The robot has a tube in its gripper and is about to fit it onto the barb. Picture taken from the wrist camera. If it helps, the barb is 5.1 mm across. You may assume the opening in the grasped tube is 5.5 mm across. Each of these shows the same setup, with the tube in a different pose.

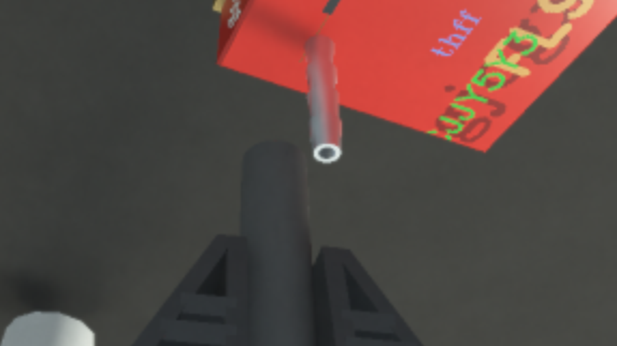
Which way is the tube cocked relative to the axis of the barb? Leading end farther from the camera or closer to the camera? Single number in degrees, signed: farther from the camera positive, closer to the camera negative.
1
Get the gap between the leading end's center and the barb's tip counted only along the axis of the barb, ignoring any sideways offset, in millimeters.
2.9 mm

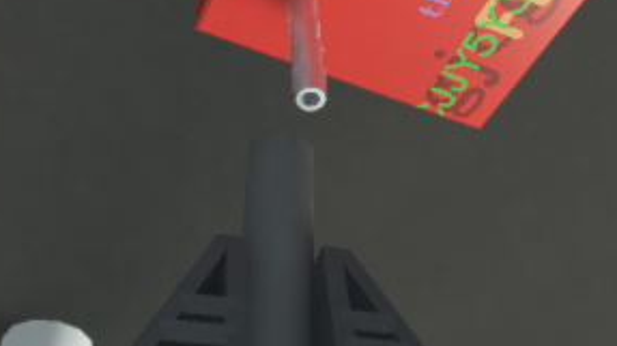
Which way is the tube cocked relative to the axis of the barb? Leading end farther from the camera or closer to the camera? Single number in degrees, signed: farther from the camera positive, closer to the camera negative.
-12
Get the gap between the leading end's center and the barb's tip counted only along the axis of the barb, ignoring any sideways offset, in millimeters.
2.6 mm

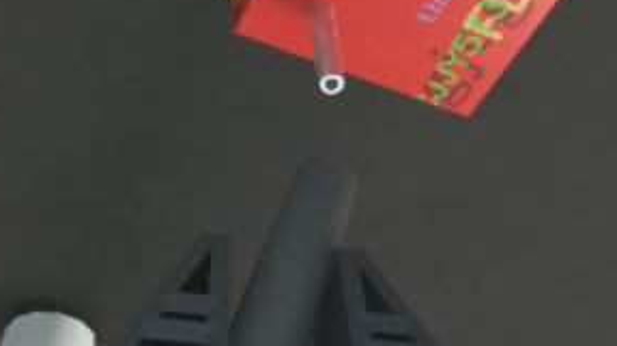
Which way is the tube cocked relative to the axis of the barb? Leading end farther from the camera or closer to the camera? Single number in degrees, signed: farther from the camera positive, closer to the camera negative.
6
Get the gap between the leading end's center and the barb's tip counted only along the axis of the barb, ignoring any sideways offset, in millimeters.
23.9 mm
